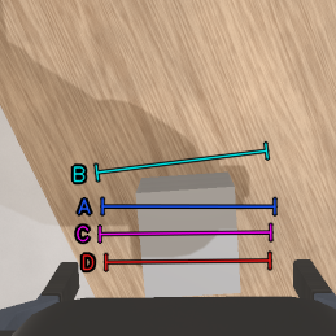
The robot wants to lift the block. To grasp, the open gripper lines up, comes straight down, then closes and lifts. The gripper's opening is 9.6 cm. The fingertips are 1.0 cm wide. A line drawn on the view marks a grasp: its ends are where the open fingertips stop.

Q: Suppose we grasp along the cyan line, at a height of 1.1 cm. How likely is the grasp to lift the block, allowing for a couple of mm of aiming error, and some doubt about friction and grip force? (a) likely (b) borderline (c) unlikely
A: c
